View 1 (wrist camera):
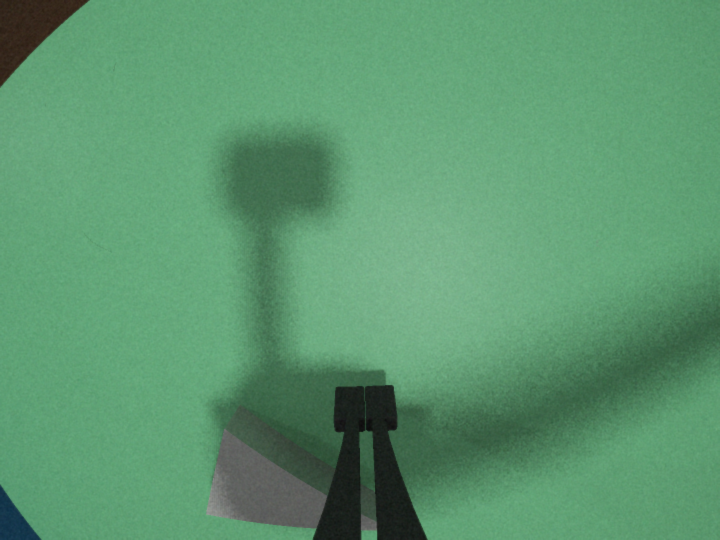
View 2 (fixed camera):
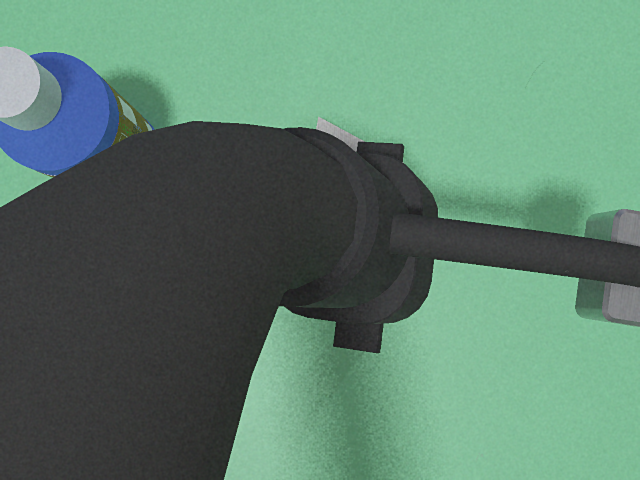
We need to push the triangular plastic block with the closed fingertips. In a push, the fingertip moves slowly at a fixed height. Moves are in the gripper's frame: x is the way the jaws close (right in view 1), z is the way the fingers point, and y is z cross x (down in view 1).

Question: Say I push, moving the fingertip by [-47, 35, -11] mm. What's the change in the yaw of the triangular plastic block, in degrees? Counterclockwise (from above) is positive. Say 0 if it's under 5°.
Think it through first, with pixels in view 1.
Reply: The push goes from [364, 392] to [260, 464].
In view 1, it goes mostly left.
The center of mass is at [278, 483].
The push's line passes above the center of mass.
Pushing left, above the center of mass, turns it counterclockwise.
Answer: 34
